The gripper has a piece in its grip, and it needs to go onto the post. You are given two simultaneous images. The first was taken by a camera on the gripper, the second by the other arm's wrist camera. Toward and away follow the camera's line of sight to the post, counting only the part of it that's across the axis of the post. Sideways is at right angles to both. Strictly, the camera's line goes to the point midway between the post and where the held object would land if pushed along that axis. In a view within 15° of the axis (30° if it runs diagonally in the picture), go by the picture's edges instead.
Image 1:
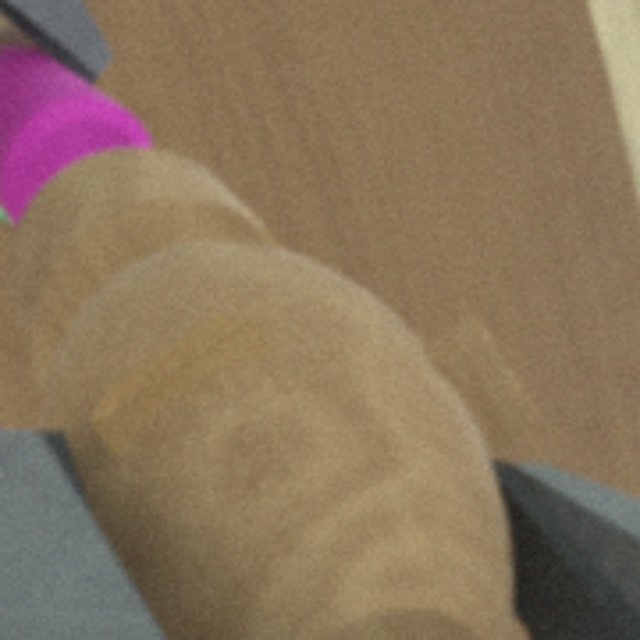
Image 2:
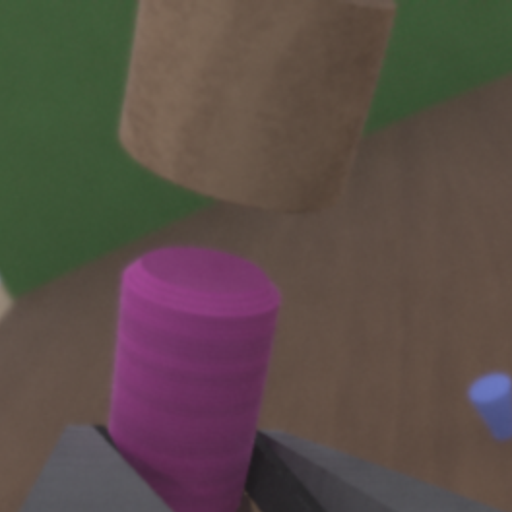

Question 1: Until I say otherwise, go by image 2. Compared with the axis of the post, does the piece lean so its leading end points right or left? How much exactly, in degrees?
left, 7°

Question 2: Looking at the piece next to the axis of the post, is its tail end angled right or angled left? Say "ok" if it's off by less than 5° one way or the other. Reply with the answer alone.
right

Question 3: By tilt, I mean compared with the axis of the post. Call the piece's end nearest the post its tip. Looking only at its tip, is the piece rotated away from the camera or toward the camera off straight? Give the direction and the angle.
Away from the camera, 9°

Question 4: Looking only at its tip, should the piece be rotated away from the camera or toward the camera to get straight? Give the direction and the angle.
Toward the camera, 9°

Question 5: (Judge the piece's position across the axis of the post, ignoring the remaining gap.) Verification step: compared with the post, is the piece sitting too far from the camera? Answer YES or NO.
YES

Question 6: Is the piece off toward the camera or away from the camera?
away from the camera
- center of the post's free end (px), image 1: (85, 181)
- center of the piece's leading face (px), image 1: (131, 268)
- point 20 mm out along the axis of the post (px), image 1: (149, 238)
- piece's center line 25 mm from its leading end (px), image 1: (176, 345)
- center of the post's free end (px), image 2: (203, 268)
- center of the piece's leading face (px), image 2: (232, 158)
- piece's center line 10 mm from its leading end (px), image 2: (250, 79)
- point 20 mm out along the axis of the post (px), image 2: (220, 95)
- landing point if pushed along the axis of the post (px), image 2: (221, 254)
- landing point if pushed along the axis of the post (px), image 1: (94, 232)

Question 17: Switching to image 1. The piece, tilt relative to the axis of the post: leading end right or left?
right

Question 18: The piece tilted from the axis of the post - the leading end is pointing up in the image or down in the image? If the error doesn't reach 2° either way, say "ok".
down
